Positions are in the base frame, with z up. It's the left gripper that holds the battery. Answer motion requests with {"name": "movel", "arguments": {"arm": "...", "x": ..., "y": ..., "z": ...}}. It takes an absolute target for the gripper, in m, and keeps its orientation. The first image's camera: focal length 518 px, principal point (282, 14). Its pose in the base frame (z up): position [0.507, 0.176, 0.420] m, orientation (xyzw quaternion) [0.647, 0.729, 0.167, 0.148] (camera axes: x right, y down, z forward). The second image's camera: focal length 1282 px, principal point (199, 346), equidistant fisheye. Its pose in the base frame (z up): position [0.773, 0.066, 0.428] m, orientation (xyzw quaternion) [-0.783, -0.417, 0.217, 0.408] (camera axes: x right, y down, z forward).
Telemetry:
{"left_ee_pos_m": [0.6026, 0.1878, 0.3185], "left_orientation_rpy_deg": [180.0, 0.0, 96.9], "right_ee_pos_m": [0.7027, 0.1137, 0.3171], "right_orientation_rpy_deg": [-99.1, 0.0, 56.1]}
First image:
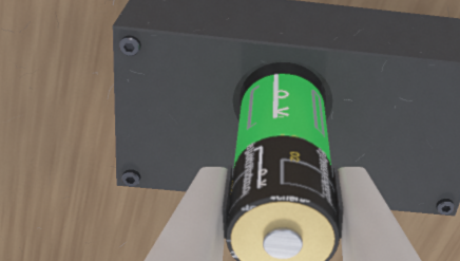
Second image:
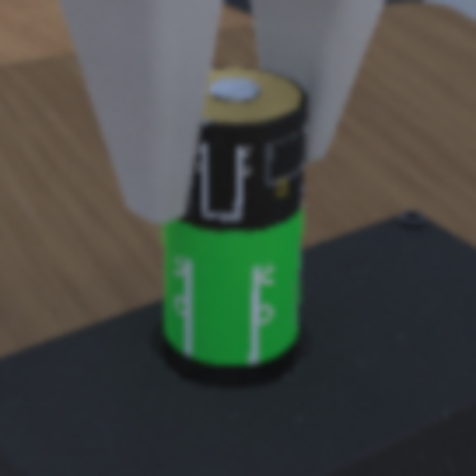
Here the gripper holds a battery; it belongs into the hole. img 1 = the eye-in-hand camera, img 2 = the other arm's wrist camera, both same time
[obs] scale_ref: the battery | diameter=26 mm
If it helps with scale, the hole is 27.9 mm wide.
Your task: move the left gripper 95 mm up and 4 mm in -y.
{"name": "movel", "arguments": {"arm": "left", "x": 0.6026, "y": 0.1838, "z": 0.4135}}
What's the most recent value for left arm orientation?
[180.0, 0.0, 96.9]
